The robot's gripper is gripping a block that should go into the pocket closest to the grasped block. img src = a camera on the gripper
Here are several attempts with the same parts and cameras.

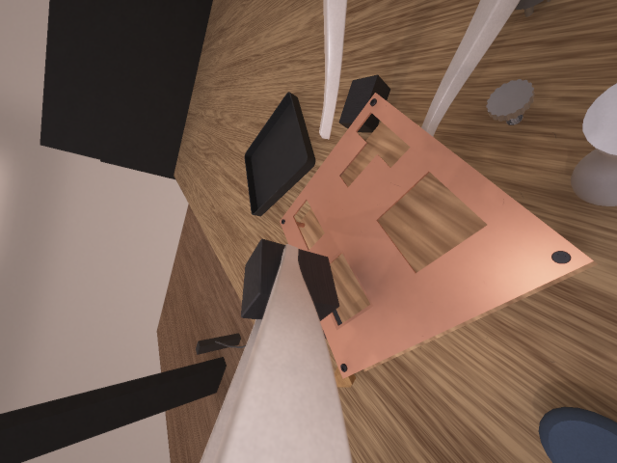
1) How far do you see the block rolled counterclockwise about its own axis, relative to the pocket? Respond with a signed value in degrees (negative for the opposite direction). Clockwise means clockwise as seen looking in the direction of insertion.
-1
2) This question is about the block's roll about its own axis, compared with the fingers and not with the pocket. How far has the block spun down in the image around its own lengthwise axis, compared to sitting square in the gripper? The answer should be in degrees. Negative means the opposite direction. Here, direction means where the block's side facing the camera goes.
+21
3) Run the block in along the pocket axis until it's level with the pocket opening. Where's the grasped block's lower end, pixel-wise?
[339, 289]
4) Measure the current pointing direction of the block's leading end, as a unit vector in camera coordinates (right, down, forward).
[0.85, 0.28, 0.44]

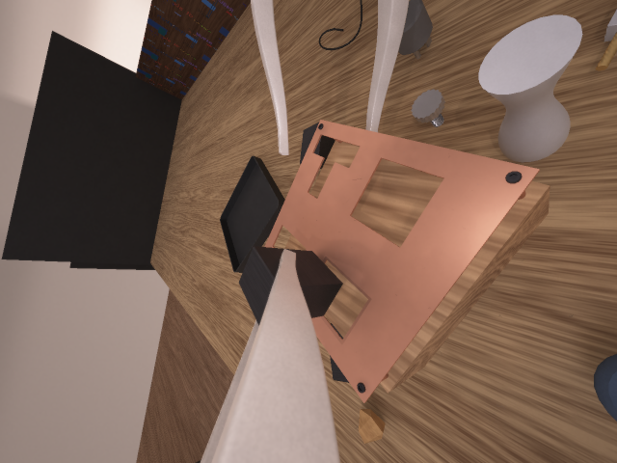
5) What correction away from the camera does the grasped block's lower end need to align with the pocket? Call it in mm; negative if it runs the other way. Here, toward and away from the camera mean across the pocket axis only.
-10.8
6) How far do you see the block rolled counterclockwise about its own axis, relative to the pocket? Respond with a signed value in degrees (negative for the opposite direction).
-2
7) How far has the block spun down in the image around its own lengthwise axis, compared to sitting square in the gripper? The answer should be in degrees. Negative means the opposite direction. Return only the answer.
+2
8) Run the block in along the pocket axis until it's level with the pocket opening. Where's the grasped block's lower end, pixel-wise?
[320, 281]
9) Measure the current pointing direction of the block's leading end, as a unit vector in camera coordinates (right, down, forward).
[0.74, 0.12, 0.66]

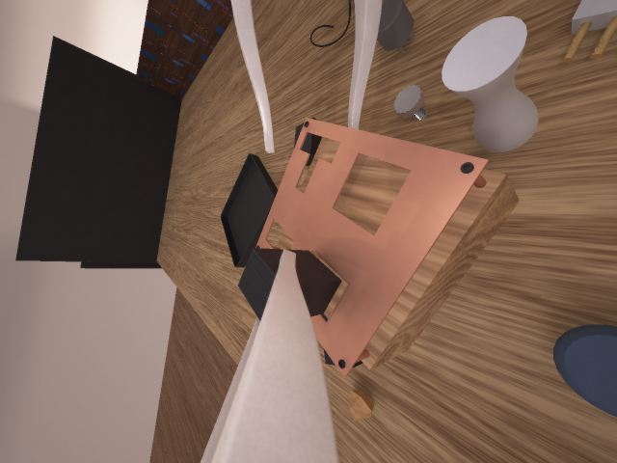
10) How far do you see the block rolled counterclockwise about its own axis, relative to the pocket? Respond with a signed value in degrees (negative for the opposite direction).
0
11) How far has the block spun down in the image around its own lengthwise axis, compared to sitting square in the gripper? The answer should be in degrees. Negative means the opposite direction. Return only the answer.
0
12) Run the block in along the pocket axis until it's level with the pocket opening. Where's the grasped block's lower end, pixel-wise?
[318, 280]
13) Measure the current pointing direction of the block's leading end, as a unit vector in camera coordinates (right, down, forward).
[0.68, 0.09, 0.72]

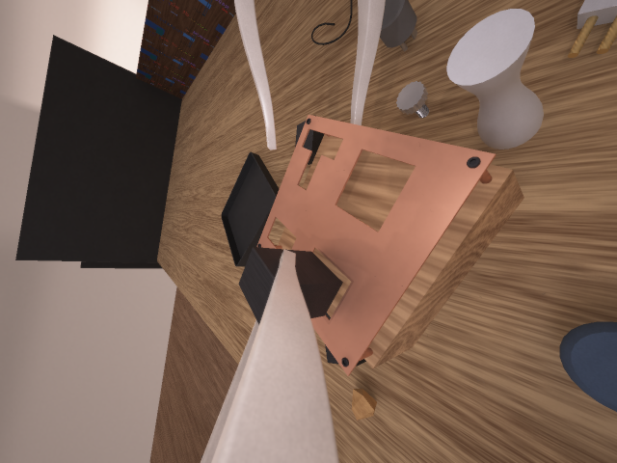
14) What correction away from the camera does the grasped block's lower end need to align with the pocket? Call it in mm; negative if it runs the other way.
0.0
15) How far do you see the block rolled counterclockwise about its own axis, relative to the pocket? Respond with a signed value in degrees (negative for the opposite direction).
0
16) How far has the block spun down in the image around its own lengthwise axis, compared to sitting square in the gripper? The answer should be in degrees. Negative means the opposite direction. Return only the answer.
0
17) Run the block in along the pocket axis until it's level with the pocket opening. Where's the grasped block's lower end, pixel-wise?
[320, 281]
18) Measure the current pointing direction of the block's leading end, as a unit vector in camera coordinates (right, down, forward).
[0.74, 0.12, 0.66]

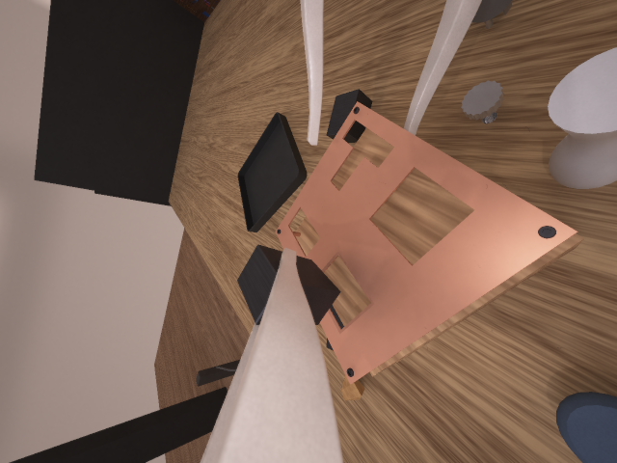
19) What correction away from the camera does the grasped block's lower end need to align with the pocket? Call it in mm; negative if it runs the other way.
-9.5
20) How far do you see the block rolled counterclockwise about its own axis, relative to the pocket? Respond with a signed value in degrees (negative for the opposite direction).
+14
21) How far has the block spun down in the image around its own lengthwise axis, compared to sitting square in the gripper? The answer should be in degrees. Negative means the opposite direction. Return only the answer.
0
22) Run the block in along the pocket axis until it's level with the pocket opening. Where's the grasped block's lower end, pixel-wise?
[329, 289]
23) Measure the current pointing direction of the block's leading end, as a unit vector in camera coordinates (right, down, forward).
[0.69, 0.28, 0.66]

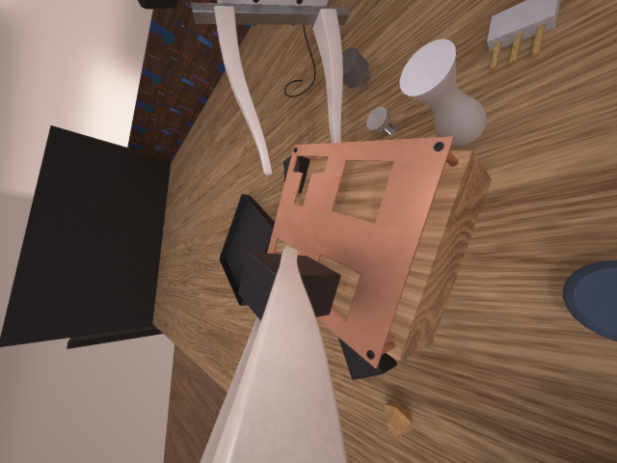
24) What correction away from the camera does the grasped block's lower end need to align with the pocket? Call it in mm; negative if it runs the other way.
-0.6
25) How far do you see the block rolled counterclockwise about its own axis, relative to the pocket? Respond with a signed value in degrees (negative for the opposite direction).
0
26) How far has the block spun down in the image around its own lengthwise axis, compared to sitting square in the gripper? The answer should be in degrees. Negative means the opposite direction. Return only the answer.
-14
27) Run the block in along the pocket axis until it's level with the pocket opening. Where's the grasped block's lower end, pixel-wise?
[330, 282]
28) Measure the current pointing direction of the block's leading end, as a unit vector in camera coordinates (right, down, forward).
[0.74, 0.12, 0.66]

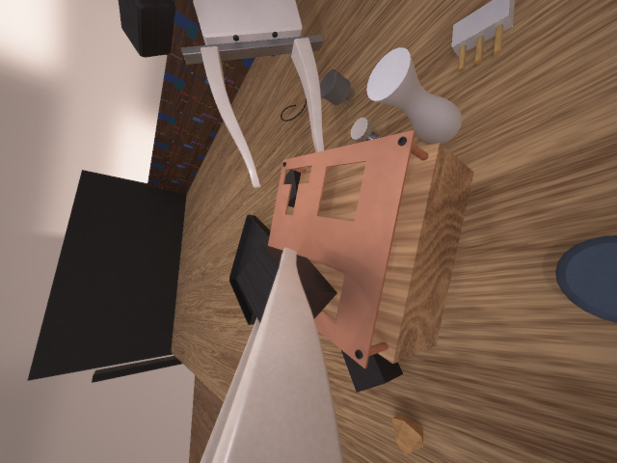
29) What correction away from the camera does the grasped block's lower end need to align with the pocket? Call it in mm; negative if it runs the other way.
-1.7
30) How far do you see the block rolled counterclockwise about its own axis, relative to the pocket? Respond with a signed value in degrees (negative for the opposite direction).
-25
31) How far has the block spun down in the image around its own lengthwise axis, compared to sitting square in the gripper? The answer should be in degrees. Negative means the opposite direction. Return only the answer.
+7
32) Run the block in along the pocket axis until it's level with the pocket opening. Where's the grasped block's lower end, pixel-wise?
[319, 288]
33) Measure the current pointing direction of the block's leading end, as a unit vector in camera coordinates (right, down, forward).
[0.55, 0.26, 0.79]

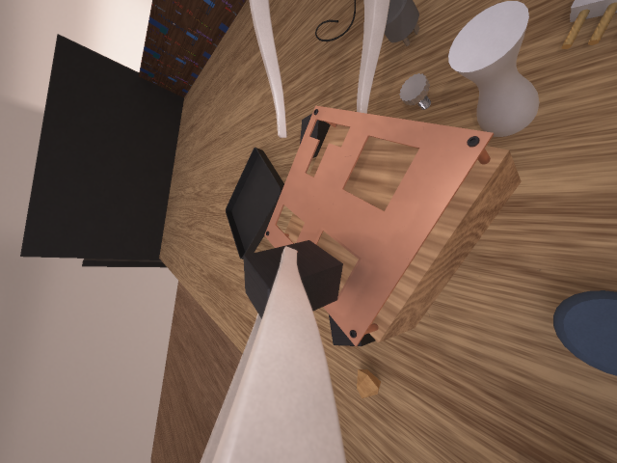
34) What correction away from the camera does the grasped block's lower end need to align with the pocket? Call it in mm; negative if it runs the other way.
+7.5
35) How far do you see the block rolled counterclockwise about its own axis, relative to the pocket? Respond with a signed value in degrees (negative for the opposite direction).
+7
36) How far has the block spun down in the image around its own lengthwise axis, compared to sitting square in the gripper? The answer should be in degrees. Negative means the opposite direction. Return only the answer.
-7
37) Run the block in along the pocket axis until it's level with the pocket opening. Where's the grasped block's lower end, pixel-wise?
[336, 268]
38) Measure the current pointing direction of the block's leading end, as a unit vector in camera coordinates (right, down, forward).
[0.82, -0.17, 0.54]
